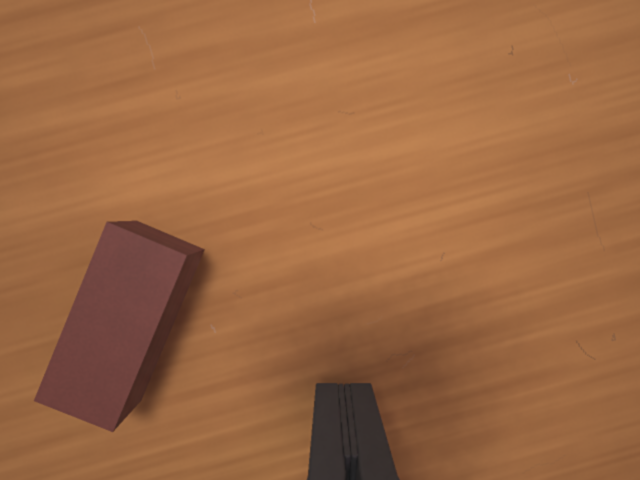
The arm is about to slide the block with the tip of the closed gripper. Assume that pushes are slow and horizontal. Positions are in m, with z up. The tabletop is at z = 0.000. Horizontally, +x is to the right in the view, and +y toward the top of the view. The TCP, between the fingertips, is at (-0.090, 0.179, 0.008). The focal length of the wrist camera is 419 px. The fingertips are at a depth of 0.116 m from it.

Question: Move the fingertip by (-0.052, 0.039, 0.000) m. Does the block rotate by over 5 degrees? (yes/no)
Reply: yes
